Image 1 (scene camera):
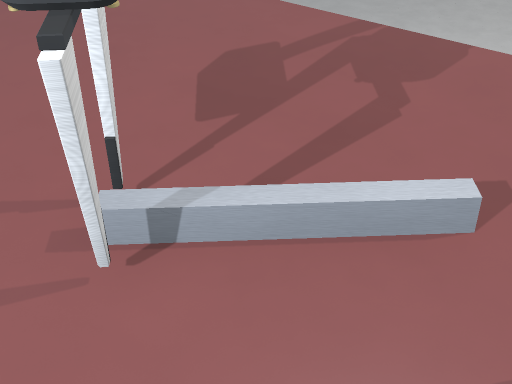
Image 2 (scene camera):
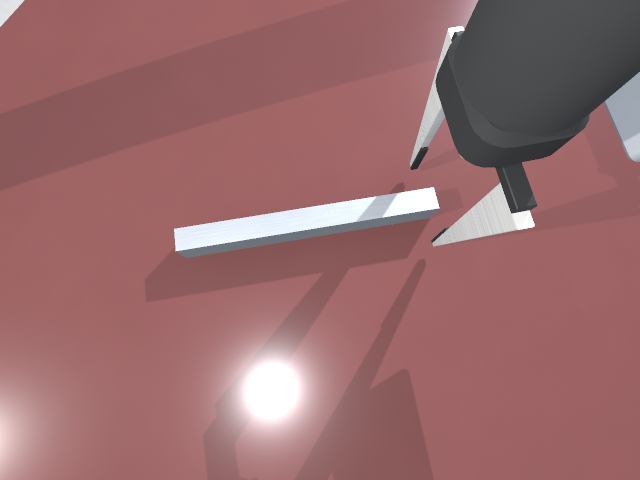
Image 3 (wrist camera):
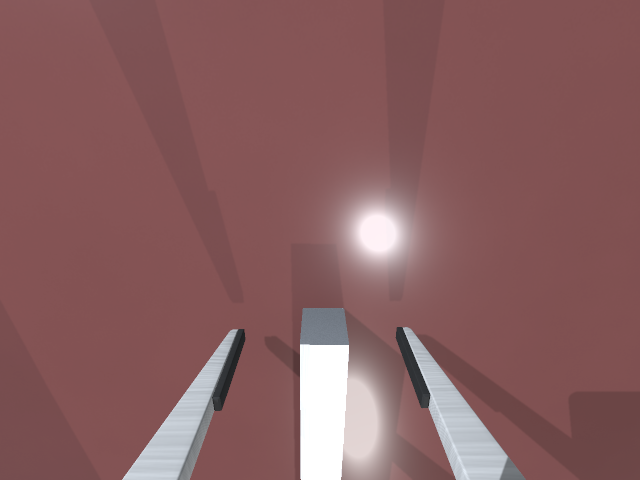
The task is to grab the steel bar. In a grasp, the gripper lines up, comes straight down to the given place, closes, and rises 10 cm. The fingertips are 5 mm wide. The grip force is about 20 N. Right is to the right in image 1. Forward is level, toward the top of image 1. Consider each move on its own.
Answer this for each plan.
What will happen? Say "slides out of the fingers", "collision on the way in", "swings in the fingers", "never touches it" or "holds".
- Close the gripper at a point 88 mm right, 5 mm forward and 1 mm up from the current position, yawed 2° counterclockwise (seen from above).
holds
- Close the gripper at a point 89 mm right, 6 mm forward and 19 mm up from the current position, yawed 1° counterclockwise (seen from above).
never touches it
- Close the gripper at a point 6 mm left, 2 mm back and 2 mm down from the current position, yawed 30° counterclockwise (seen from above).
slides out of the fingers
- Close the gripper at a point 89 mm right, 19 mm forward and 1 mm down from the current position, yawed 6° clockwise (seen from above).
holds
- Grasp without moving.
swings in the fingers
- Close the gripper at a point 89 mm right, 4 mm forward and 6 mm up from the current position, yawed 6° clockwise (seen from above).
holds
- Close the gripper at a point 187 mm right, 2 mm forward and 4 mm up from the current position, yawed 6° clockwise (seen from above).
never touches it
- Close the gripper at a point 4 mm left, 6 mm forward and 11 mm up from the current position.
swings in the fingers
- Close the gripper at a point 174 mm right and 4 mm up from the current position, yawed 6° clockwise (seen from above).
swings in the fingers
